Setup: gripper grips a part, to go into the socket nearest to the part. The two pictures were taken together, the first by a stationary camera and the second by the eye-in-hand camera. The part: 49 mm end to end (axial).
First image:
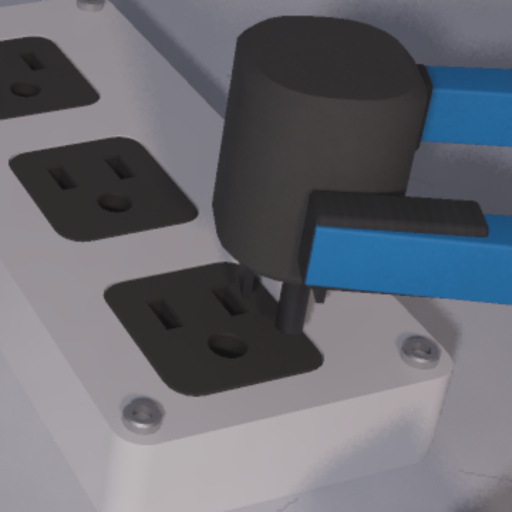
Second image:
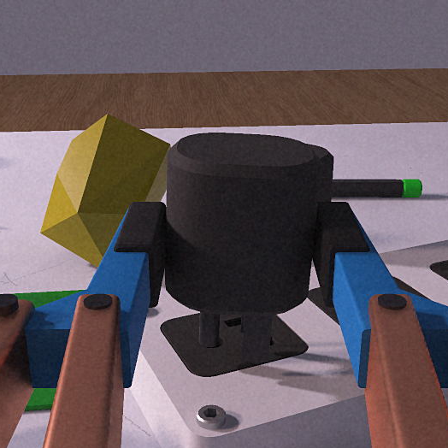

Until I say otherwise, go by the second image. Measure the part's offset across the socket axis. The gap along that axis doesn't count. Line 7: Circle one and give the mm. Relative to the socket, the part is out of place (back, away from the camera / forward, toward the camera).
Forward, toward the camera, 11.9 mm
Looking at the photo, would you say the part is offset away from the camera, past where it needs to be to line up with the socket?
No
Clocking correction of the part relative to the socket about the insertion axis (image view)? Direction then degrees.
CCW 24 deg
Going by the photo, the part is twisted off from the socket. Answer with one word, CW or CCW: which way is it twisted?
CW
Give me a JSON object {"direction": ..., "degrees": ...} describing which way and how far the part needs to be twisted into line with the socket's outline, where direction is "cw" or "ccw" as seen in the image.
{"direction": "ccw", "degrees": 24}
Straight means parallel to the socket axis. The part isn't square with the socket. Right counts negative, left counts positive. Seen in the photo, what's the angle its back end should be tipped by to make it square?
3°
